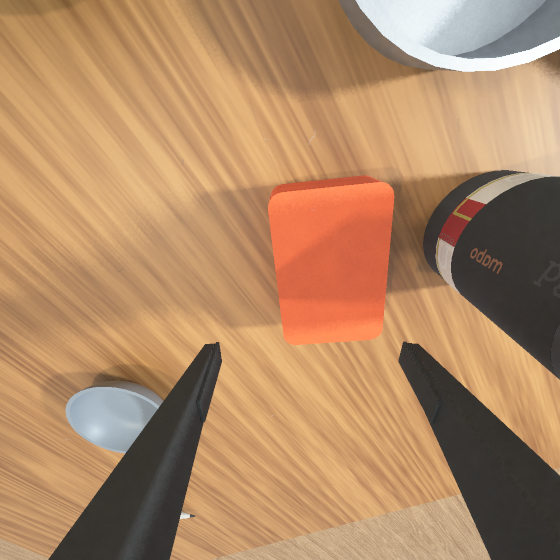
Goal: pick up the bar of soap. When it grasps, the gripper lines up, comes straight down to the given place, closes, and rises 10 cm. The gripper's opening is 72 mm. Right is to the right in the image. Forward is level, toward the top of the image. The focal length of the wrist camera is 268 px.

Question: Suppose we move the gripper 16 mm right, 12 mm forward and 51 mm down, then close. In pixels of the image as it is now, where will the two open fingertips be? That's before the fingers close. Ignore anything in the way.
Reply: (266, 271) and (397, 270)

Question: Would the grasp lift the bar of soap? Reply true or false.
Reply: true

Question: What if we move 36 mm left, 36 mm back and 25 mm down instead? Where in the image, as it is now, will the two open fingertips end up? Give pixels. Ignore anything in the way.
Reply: (172, 368) and (303, 368)

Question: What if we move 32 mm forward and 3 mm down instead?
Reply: (213, 277) and (414, 276)

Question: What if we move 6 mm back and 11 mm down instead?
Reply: (227, 345) and (387, 344)

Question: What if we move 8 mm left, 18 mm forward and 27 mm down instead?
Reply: (211, 281) and (367, 280)

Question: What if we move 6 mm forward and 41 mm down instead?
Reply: (236, 289) and (372, 288)

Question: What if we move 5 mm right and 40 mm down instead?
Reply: (245, 299) and (380, 299)
